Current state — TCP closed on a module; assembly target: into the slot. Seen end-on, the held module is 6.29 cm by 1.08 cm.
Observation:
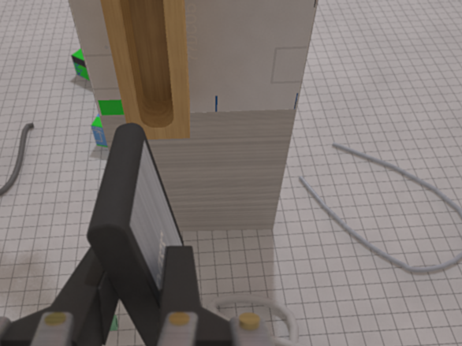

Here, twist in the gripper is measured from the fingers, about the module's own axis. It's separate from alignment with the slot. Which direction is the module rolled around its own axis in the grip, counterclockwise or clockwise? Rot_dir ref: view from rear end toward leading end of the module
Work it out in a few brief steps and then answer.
Across its leading end, its midline runs from x=141, y=196 to x=164, y=191
Square in the fingers, that would run from x=140, y=194 to x=165, y=194
So it's rolled about 14° counterclockwise
Answer: Counterclockwise
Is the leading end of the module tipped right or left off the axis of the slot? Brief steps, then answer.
Leading end at x=152, y=194
50 mm back along its center line: x=141, y=290
If it were straight, that would be at x=145, y=311
The difference has a component of 6.0 px left
At about 3.15 px/mm, that's 6.0 / 3.15 = 1.9 mm
Its rear end leans asin(1.9 / 50) = 2° that way, so its leading end points right
Answer: Right
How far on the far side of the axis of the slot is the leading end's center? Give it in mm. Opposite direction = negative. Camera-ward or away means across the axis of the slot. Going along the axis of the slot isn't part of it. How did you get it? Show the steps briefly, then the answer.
Leading end at x=152, y=194, slot at x=150, y=66
Gap along the axis ≈ 53.4 mm
Pushed straight in, it lands at x=158, y=105
Its miss has a component of 37.5 px to the far side
Scale that way ≈ 1.9 px/mm
Offset = 37.5 / 1.9 = 19.7 mm
Answer: +19.7
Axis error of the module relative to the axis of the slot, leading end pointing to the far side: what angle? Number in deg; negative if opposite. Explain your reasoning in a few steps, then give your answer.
If it were straight, the module would be seen about 50° from end-on
It's seen about 37° from end-on
Its rear end leans 50 - 37 = 13° to the near side, so its leading end points to the far side
Answer: +13
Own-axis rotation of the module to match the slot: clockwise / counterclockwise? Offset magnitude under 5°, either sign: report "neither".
Clockwise
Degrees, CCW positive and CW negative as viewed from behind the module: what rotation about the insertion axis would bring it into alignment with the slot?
-12°
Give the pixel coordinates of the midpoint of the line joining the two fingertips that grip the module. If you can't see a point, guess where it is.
x=142, y=270
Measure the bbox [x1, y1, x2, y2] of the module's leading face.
[118, 123, 181, 249]
